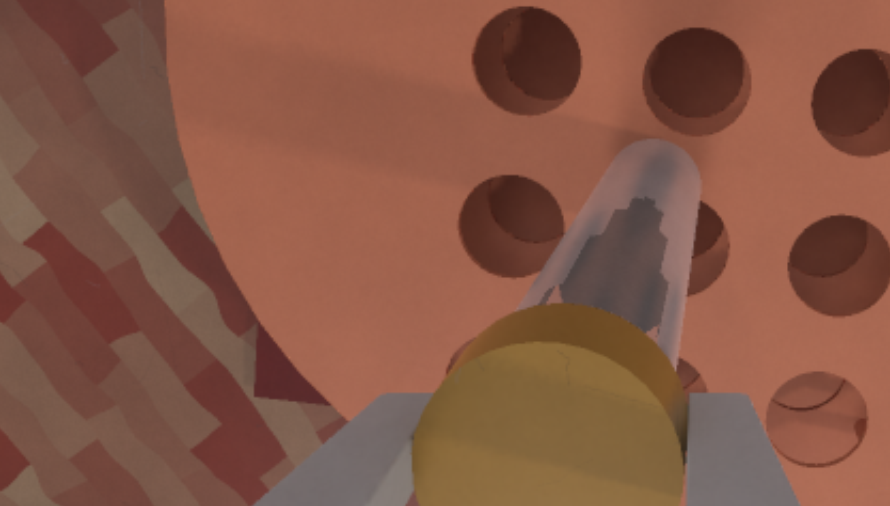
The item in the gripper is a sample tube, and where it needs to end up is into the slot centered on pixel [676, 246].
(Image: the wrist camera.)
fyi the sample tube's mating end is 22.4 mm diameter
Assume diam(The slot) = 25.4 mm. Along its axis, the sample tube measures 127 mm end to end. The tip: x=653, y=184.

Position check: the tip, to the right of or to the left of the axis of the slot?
Left
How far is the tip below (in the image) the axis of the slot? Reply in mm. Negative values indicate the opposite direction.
-15.2
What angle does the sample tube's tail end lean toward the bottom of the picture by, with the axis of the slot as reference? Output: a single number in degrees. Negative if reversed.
+1
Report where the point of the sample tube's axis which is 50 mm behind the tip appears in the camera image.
x=631, y=245
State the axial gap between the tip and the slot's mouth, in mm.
0.5 mm
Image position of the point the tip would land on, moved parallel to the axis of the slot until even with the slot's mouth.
x=653, y=184
